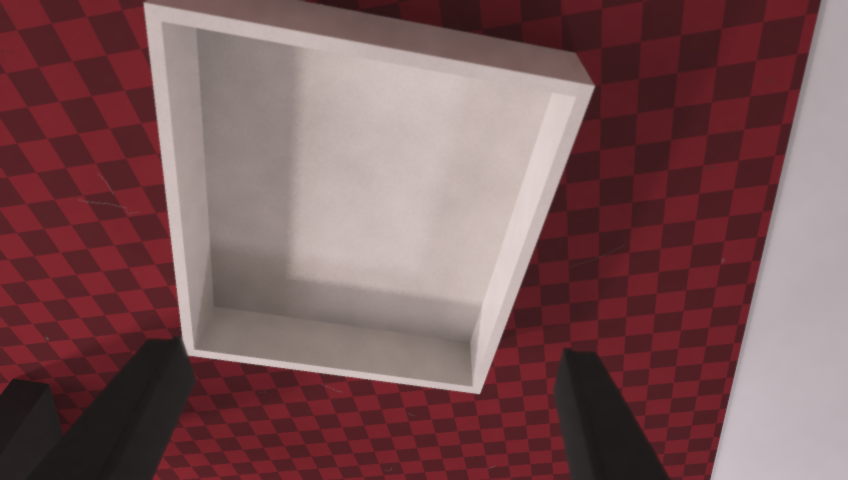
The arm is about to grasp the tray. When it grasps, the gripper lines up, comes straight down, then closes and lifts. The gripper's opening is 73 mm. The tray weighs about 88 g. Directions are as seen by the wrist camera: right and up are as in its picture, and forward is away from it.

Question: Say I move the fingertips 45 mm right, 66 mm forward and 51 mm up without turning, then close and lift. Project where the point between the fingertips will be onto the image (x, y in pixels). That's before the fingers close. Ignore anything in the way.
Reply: [535, 155]

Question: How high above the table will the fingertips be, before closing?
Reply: 19 mm

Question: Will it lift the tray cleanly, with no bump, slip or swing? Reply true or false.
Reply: true

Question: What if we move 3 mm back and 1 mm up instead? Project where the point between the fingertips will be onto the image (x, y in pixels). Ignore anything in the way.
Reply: [372, 359]

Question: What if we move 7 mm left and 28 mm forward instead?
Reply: [356, 338]

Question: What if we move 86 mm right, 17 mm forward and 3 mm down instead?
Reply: [755, 360]

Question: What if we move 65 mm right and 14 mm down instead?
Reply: [699, 432]

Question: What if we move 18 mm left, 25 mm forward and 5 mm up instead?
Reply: [308, 320]

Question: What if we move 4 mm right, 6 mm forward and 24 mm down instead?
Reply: [397, 472]

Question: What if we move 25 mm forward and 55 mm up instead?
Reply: [382, 115]

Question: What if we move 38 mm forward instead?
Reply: [386, 331]
